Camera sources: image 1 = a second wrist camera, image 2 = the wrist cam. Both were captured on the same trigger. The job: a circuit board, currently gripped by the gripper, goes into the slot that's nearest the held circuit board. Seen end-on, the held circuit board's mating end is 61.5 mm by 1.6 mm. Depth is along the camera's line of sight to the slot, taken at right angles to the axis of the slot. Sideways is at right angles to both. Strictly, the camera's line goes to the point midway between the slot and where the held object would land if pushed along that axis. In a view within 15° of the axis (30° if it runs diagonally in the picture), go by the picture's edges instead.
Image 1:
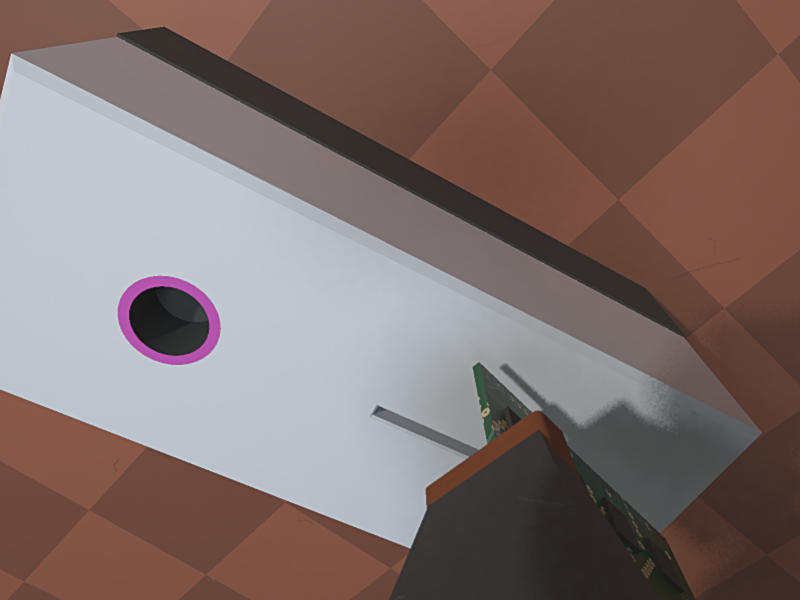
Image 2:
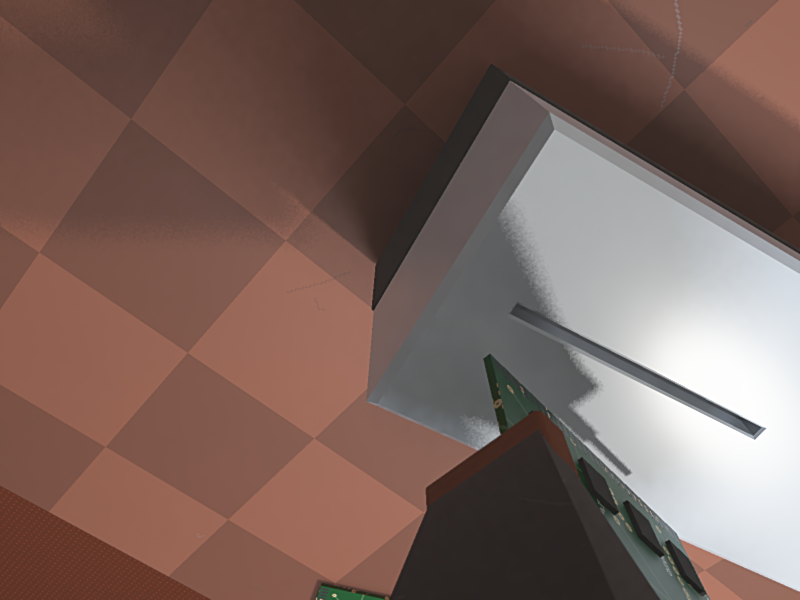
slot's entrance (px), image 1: (501, 466)
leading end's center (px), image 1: (576, 459)
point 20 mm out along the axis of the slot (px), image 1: (516, 538)
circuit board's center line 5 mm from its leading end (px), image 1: (583, 477)
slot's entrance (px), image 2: (642, 374)
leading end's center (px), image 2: (587, 452)
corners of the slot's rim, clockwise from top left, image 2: (517, 304), (763, 428), (754, 437), (510, 315)
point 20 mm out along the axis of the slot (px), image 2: (683, 439)
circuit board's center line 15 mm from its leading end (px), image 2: (610, 510)
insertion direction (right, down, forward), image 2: [0.00, -0.45, 0.89]
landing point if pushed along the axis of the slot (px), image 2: (573, 419)
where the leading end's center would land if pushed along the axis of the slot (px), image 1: (564, 425)
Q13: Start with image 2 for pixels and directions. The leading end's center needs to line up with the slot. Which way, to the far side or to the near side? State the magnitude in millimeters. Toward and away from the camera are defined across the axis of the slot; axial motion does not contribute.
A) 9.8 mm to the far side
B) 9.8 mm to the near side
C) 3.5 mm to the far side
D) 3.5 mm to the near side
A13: D
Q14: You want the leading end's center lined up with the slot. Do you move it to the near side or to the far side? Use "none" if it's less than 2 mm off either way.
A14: near side
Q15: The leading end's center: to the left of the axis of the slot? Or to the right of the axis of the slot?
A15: left
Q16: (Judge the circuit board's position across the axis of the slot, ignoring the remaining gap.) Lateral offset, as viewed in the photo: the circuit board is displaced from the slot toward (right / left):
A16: Left
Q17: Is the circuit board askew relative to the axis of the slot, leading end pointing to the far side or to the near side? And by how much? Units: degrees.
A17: 0°
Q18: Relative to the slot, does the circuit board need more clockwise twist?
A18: No.
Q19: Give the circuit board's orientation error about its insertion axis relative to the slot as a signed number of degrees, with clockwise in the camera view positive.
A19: 18°
